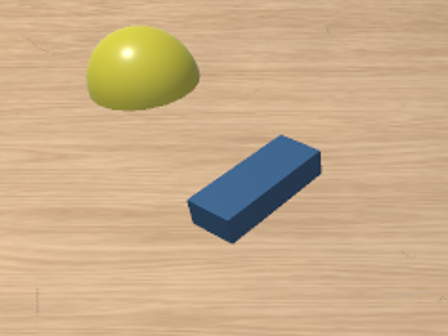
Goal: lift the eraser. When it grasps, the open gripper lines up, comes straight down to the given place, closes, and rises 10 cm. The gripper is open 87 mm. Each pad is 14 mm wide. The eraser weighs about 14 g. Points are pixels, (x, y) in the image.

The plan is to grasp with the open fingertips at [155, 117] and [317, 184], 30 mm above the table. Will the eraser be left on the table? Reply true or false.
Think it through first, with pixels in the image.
Way in: clear.
Between the pads: nothing. They close 18 mm short of it.
Answer: true
